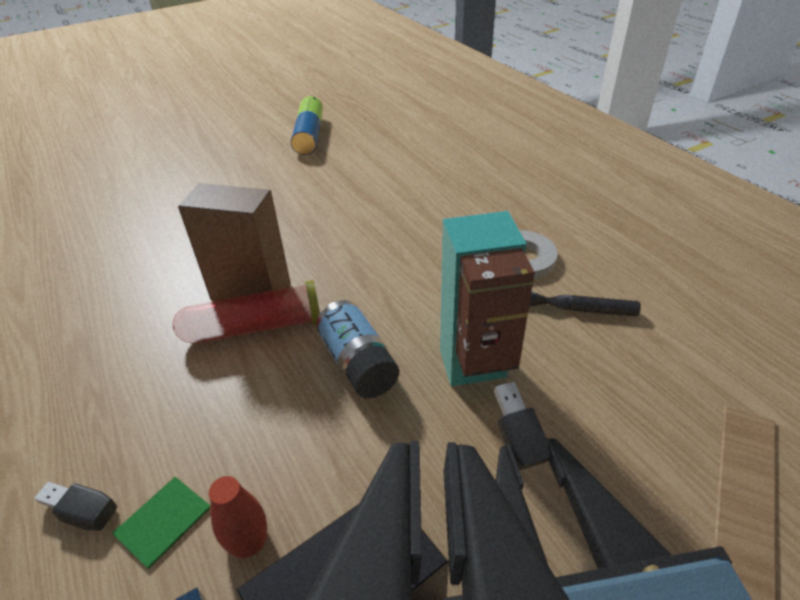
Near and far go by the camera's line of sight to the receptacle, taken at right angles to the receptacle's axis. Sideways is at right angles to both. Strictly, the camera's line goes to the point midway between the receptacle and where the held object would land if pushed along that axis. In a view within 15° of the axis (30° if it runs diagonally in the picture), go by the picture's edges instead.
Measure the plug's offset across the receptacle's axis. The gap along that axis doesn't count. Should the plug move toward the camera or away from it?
toward
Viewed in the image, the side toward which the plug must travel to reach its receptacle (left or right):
Right
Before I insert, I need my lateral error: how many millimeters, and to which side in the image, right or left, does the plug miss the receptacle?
2 mm, left
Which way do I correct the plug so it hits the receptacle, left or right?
right
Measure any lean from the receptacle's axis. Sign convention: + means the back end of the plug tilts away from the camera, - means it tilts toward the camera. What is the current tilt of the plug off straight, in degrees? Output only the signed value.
+20
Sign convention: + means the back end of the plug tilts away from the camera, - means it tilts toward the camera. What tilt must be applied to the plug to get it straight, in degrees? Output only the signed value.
-20
